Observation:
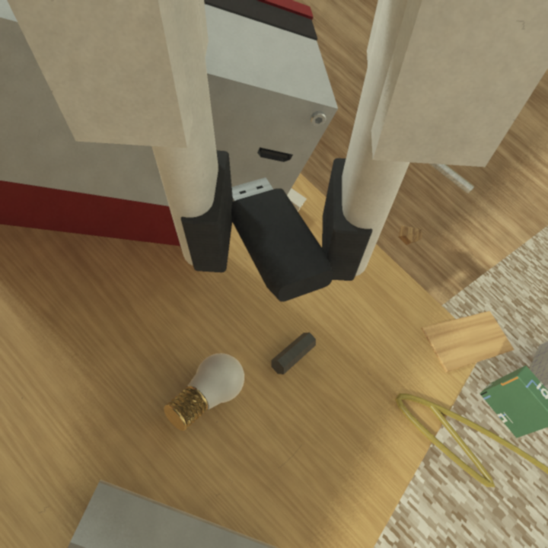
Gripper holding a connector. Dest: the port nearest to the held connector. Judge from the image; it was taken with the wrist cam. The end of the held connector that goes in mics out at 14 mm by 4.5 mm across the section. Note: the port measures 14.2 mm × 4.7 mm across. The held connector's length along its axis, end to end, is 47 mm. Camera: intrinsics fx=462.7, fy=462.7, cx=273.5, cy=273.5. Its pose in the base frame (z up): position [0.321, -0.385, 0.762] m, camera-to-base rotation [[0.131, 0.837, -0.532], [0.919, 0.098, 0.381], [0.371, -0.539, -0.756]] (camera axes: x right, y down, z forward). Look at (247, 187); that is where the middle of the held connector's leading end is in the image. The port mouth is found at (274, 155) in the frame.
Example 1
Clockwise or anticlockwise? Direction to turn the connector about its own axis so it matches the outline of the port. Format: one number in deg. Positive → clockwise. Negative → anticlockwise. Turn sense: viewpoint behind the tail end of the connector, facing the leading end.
+21

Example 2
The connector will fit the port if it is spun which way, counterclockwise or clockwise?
clockwise

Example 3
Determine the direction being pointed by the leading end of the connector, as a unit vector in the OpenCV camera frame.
[-0.39, -0.71, 0.58]

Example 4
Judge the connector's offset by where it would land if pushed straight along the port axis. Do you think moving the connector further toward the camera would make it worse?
Yes

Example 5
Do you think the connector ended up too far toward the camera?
Yes

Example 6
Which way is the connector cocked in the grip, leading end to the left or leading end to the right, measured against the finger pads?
Left

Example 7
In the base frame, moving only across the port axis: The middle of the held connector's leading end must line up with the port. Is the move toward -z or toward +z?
-z

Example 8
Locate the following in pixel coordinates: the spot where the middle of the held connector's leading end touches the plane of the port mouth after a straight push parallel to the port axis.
(240, 140)

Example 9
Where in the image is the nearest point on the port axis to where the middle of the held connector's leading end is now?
(282, 200)

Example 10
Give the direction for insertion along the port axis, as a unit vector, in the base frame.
[-1.00, 0.00, 0.00]

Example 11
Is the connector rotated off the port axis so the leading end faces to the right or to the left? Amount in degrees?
16° left

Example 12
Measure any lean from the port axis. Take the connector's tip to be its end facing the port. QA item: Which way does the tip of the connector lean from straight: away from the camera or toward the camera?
The tip leans 5° away from the camera.

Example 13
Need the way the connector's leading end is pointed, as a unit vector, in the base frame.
[-0.96, -0.21, -0.20]
